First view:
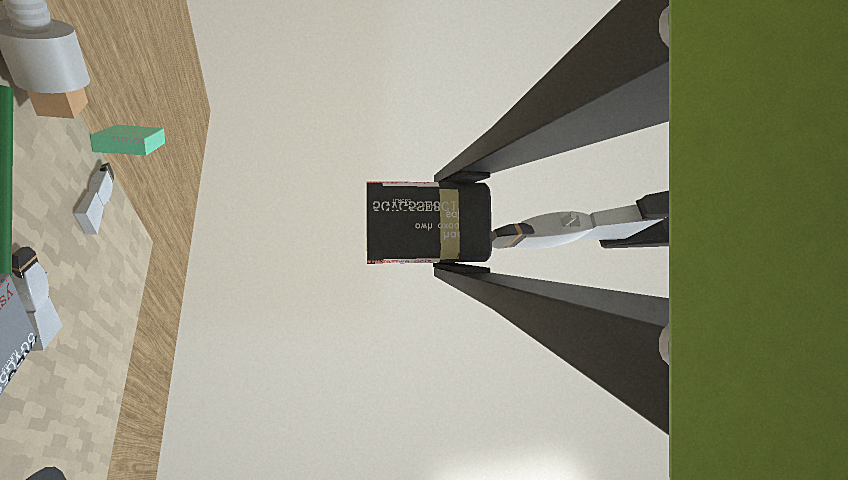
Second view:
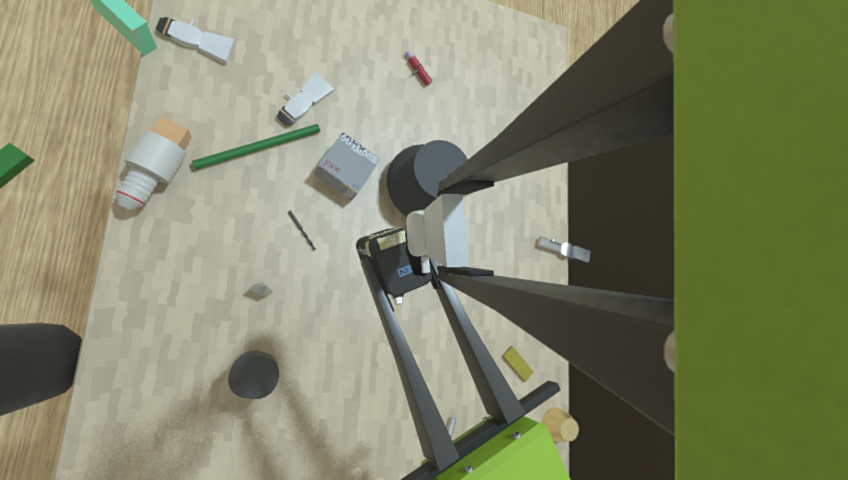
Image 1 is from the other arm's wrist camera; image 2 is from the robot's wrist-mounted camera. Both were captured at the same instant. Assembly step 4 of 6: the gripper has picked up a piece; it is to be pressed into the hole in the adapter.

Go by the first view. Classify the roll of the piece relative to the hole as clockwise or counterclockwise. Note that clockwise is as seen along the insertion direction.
Clockwise

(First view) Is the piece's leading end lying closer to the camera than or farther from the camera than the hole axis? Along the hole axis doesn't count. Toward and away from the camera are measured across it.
Farther

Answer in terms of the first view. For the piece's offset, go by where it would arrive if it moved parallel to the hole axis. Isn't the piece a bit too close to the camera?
No

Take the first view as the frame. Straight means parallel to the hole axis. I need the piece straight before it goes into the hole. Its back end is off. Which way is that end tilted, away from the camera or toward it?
Away from the camera.

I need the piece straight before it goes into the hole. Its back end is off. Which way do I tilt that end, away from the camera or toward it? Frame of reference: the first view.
Toward the camera.

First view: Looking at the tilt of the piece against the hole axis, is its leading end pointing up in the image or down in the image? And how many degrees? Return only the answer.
6° down

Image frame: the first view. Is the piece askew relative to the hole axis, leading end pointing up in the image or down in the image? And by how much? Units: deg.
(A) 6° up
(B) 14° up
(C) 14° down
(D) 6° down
D
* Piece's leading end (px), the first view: (491, 237)
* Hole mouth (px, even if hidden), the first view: (479, 242)
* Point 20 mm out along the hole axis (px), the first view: (528, 241)
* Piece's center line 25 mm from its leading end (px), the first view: (544, 231)
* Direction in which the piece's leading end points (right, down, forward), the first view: [-0.98, 0.11, -0.19]
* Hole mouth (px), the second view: (415, 259)
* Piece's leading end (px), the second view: (408, 234)
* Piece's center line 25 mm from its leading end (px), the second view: (420, 233)
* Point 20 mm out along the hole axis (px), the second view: (428, 260)
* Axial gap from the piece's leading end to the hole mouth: 9.8 mm
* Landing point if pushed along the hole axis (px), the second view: (402, 235)
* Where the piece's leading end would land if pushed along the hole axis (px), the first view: (469, 237)

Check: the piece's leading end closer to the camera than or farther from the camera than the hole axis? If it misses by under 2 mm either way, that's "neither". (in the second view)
Closer
